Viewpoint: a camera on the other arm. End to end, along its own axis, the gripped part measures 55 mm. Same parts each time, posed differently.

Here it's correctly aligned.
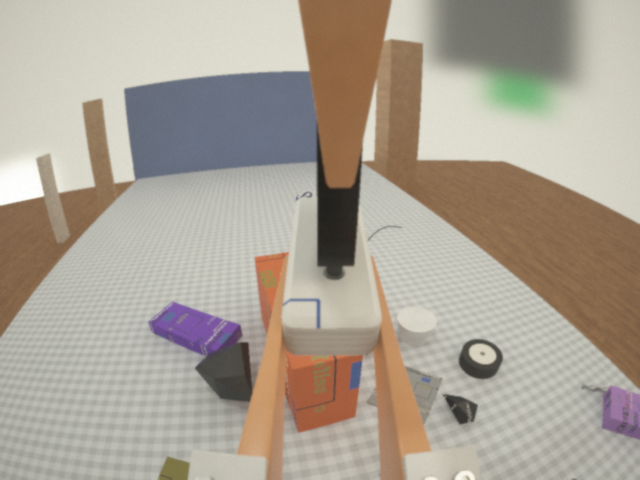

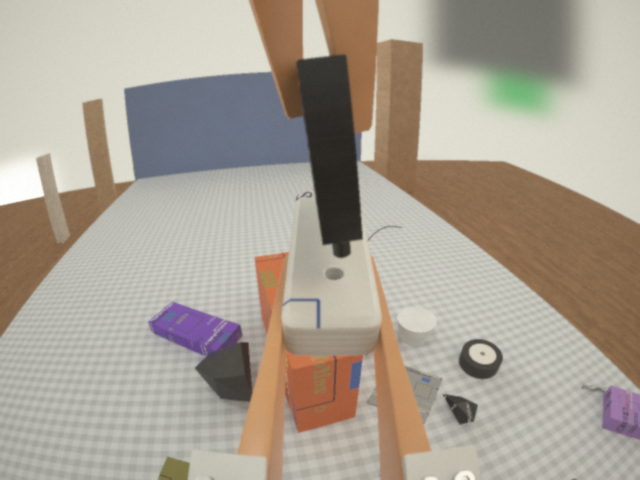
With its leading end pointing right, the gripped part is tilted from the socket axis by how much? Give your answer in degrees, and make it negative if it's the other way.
7

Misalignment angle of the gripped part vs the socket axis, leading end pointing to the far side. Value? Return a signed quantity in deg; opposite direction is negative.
-5
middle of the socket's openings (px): (332, 233)
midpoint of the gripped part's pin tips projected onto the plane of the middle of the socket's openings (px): (333, 240)
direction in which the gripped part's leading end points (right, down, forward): [0.12, 0.86, 0.50]

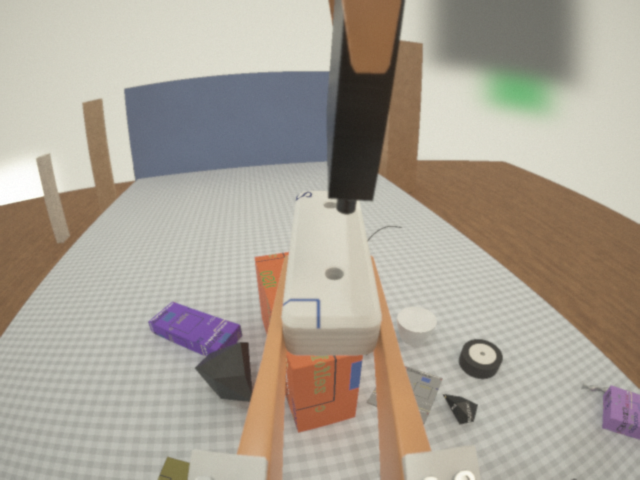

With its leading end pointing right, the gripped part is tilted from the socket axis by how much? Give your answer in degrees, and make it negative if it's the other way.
-4

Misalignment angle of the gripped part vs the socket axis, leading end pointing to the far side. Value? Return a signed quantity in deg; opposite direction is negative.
7
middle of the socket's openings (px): (332, 233)
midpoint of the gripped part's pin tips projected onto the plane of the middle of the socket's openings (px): (339, 239)
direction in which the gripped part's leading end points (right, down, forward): [-0.06, 0.74, 0.67]

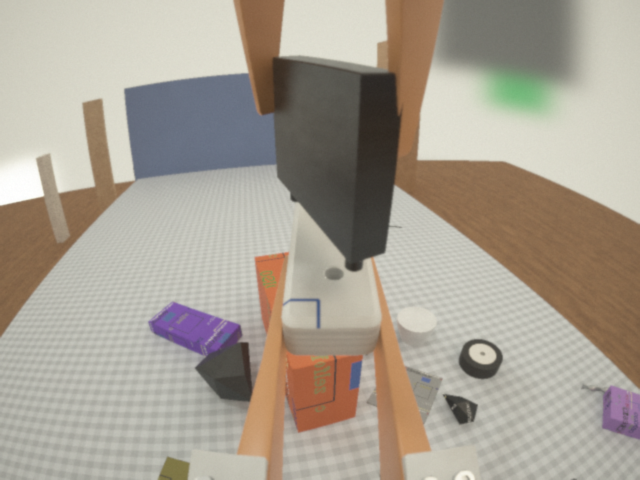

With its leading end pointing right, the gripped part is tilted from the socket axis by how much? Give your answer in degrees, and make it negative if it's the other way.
0

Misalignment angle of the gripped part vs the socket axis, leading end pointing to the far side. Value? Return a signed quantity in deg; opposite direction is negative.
0
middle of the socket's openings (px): (332, 233)
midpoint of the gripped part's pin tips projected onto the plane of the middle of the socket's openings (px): (321, 248)
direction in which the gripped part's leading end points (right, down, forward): [0.00, 0.82, 0.58]

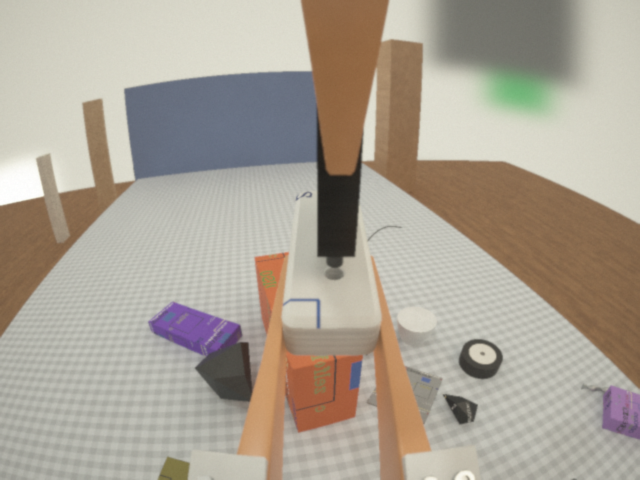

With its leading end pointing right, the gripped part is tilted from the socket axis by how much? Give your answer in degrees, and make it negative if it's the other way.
0

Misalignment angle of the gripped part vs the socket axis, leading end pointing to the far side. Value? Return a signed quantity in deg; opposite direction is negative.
0
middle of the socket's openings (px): (332, 233)
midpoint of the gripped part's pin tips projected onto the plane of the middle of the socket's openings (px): (332, 233)
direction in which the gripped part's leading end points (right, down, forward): [0.00, 0.81, 0.58]

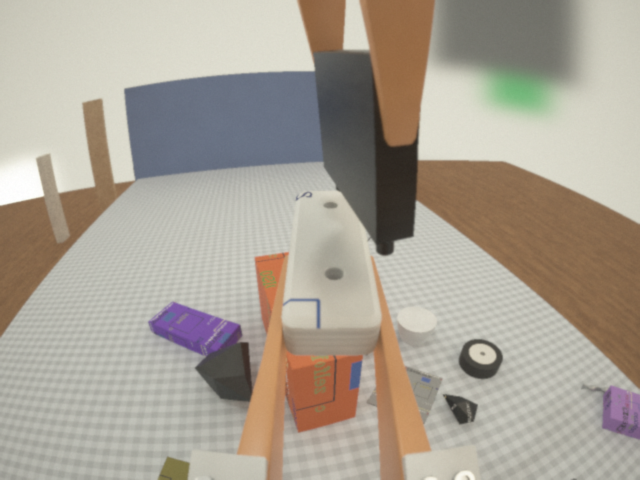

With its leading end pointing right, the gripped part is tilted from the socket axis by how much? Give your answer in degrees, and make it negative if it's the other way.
5

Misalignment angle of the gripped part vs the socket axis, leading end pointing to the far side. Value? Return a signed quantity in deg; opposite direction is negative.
-1
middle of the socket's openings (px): (332, 233)
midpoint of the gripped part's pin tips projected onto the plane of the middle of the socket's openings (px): (358, 242)
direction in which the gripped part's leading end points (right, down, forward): [0.09, 0.83, 0.55]

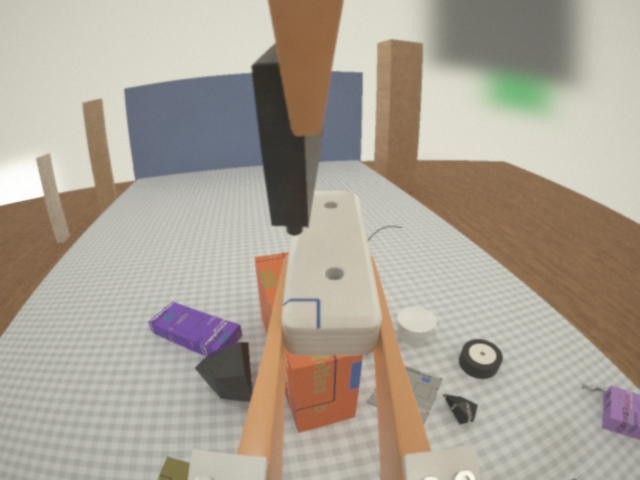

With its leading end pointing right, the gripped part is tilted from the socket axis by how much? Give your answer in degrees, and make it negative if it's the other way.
1

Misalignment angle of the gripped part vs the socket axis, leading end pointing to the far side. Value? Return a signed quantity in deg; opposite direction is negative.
9
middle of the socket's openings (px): (332, 233)
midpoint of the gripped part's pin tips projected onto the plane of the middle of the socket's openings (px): (304, 224)
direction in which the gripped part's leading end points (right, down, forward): [0.01, 0.71, 0.71]

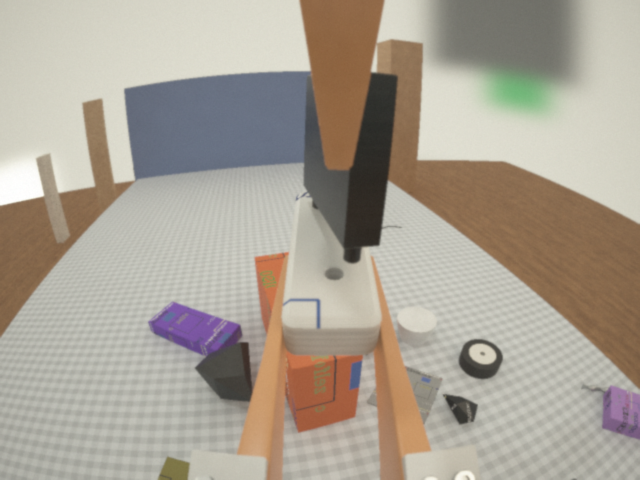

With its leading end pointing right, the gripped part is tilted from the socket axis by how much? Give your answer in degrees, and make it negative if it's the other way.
-2

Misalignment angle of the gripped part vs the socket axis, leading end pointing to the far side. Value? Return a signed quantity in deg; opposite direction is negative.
-9
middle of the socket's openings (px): (332, 233)
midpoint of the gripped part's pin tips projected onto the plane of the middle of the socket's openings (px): (332, 237)
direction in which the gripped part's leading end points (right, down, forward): [-0.04, 0.89, 0.45]
